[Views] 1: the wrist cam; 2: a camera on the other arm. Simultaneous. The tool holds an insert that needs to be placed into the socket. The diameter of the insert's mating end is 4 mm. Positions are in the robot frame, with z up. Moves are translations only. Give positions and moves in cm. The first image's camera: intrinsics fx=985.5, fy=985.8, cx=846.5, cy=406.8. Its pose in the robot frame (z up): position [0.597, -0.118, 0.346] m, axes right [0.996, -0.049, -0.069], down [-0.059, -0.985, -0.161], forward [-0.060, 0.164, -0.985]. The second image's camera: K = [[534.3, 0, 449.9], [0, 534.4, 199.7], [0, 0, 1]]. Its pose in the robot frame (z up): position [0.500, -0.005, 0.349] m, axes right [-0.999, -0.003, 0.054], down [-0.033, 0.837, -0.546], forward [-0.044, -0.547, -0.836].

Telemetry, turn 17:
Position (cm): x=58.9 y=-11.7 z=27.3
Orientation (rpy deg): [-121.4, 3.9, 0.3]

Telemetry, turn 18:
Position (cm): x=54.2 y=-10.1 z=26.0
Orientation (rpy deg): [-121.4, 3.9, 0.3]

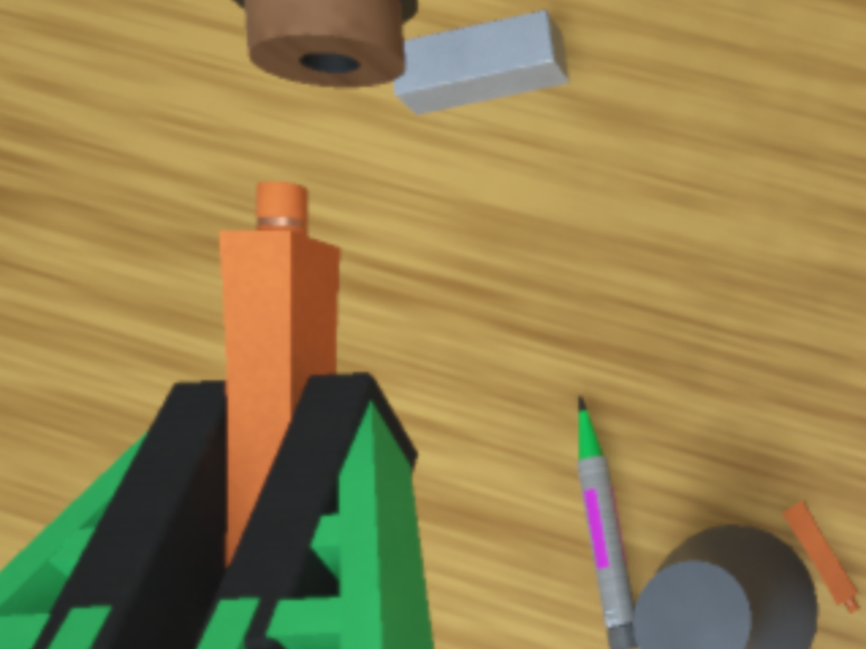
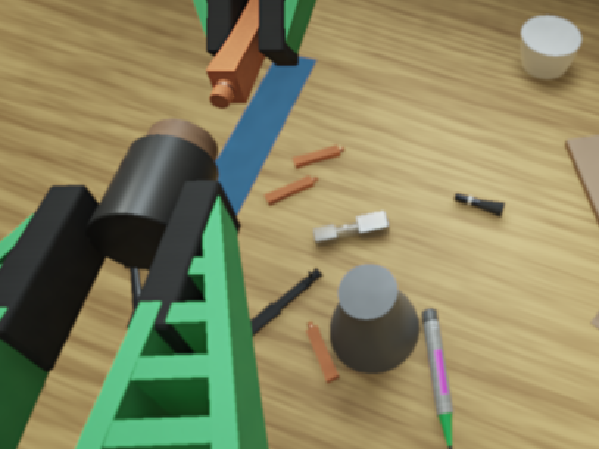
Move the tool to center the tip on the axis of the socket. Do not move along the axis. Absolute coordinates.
x=54.6 y=-10.1 z=25.8
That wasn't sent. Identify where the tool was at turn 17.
x=58.9 y=-11.7 z=27.3
